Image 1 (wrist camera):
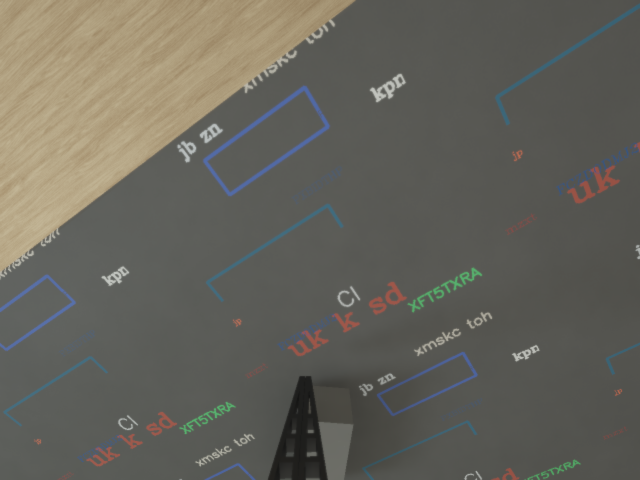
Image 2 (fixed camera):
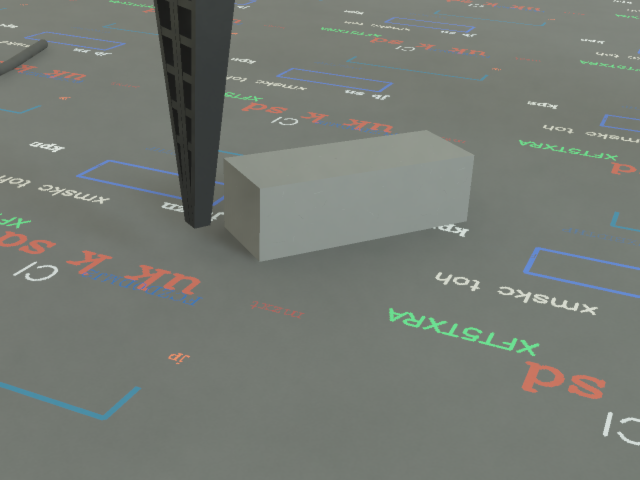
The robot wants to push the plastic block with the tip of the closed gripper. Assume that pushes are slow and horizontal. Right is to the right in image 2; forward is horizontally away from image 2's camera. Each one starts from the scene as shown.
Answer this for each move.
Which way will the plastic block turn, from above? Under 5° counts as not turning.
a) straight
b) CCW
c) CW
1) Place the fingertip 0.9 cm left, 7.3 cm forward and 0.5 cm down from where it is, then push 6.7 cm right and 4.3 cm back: b
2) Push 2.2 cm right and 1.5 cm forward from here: a
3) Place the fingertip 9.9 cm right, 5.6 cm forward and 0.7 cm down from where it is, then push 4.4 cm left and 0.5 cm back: b
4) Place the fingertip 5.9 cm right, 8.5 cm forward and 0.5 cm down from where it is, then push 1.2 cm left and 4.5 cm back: c
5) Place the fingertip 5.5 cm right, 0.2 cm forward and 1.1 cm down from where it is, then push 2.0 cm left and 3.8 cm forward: c
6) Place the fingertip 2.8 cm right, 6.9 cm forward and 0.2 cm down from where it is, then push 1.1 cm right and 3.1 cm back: b
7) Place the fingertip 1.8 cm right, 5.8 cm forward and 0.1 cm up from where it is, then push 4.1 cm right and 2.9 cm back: b
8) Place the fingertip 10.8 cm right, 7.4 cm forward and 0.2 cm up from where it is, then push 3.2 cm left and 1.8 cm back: a
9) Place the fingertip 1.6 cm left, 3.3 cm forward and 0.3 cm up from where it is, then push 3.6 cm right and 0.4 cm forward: a
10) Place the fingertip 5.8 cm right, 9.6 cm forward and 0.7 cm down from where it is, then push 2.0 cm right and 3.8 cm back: c
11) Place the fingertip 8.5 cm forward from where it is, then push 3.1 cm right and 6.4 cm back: b
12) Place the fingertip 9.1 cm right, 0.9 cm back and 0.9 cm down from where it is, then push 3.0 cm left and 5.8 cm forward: b
